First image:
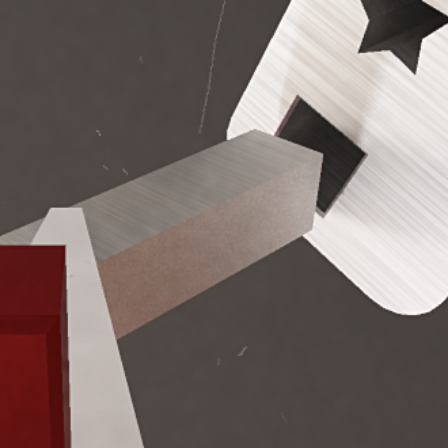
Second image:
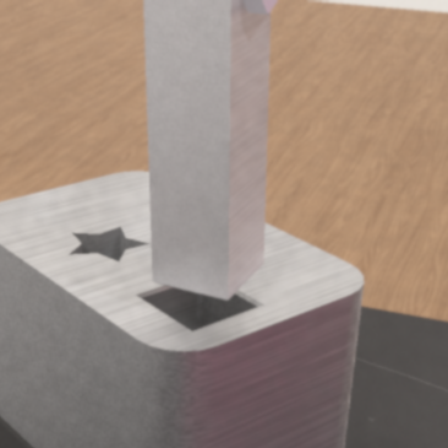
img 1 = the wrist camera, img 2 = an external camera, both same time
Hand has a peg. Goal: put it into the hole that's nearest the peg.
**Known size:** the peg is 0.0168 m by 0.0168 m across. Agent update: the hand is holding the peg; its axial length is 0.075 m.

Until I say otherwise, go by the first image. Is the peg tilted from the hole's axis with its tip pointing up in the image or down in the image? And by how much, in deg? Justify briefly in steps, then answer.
Tip at [285, 178]
50 mm back along its center line: [105, 266]
If it were straight, that would be at [113, 276]
The difference has a component of 12.5 px up in the image
At about 5.88 px/mm, that's 12.5 / 5.88 = 2.1 mm
Its tail end leans asin(2.1 / 50) = 2° that way, so its tip points down in the image
=> down, 2 degrees
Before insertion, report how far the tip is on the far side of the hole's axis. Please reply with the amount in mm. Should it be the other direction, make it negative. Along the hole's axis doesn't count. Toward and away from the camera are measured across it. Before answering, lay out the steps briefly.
The first image: tip at [285, 178], hole at [310, 158]
The second image: tip at [208, 275], hole at [199, 299]
Let g be the gap along the axis, d the offset away from the first image's camera, and s the offset downward in the first image
s ≈ 1.0 mm
In the first image it looks 6.3 mm out along the axis: 0.63 g + 0.78 d = 6.3
In the second image it looks 5.1 mm out along the axis: 0.89 g - 0.44 d + 0.13 s = 5.1
Solving: g = 6.8 mm, d = 2.5 mm
=> 2.5
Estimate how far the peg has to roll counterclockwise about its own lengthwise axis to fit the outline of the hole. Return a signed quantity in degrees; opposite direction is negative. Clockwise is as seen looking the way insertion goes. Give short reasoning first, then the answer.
Across its tip, its midline runs from [281, 211] to [289, 142]
Matched to the hole, that would run from [269, 203] to [302, 150]
So it's rolled about 24° counterclockwise
=> -24
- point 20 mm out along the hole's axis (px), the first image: [251, 191]
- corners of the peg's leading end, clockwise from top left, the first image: [258, 131], [322, 154], [312, 225], [251, 199]
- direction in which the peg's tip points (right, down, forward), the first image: [0.73, -0.36, 0.58]
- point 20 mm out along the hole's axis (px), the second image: [202, 210]
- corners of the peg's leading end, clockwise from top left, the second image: [156, 283], [192, 252], [259, 267], [226, 300]
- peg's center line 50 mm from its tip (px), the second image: [208, 27]
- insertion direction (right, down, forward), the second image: [-0.01, 0.89, 0.46]
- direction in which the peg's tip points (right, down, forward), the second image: [0.02, 0.87, 0.48]
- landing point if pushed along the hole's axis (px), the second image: [207, 305]
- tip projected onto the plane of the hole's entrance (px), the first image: [304, 167]
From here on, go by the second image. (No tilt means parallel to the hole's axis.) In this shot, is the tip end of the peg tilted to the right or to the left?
It's tilted to the right.
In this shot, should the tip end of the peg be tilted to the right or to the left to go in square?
It should be tilted to the left.
